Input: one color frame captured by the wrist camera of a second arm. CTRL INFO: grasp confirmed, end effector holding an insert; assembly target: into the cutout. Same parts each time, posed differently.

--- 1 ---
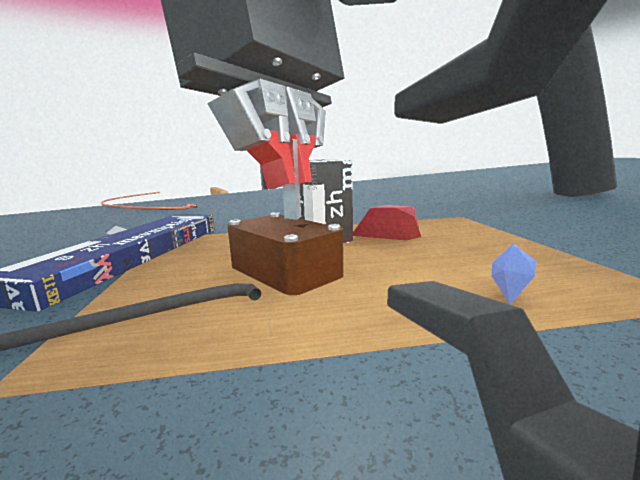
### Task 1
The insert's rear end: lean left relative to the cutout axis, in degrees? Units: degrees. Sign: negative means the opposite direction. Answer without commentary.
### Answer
0
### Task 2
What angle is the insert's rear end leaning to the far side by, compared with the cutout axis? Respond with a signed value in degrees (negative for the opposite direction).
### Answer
2
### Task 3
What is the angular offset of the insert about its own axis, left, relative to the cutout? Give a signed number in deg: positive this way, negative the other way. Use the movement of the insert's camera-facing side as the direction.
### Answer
-8
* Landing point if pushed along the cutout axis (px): x=294, y=227

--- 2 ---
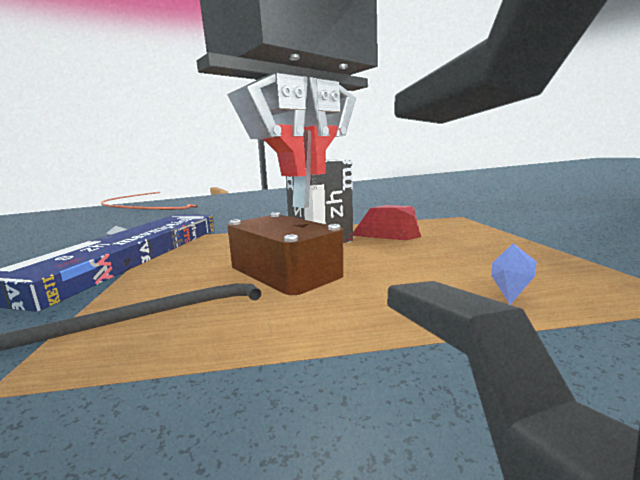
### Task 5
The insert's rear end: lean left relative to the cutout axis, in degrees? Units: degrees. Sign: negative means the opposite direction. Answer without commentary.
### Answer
-6
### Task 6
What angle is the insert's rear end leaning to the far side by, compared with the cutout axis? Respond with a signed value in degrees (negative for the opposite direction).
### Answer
5
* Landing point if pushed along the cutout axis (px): x=302, y=223

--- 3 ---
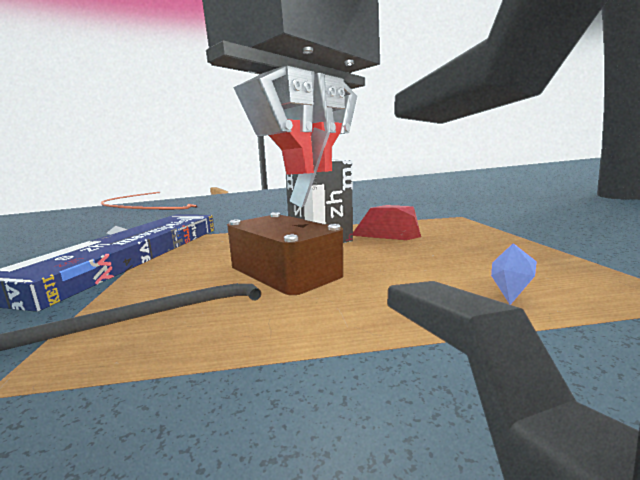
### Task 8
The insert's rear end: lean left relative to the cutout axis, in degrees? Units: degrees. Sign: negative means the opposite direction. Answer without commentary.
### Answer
-21
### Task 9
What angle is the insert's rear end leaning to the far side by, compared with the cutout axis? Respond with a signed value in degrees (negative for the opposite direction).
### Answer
-3
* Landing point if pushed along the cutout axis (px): x=299, y=224

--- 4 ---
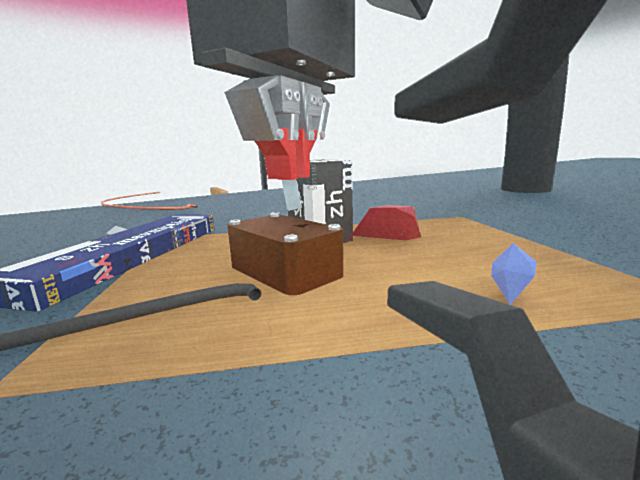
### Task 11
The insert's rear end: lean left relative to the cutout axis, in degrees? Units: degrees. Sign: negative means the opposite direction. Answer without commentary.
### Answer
8
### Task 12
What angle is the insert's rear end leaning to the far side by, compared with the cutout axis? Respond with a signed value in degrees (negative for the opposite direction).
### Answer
12
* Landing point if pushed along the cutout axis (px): x=297, y=224
